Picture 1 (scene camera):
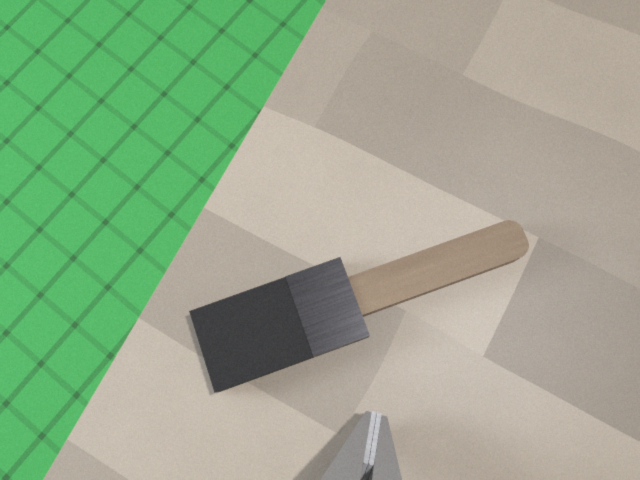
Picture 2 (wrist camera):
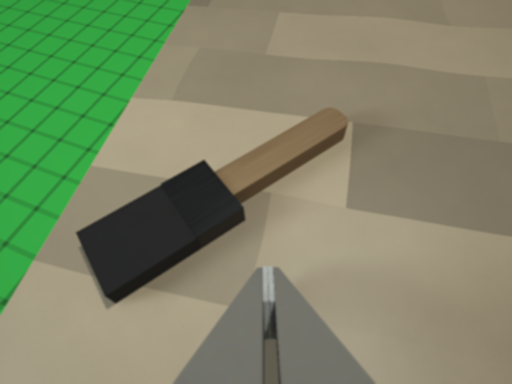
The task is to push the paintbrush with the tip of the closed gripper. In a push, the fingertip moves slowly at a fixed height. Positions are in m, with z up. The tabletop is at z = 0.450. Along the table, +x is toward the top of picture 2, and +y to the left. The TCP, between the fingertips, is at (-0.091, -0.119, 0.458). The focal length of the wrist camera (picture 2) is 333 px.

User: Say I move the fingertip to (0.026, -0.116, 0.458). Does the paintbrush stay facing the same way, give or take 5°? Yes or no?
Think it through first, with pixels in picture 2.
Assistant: The push goes from (268, 283) to (259, 98).
In picture 2, it goes mostly up.
The center of mass is at (216, 194).
The push's line passes right of the center of mass.
Pushing up, right of the center of mass, turns it counterclockwise.
Answer: No
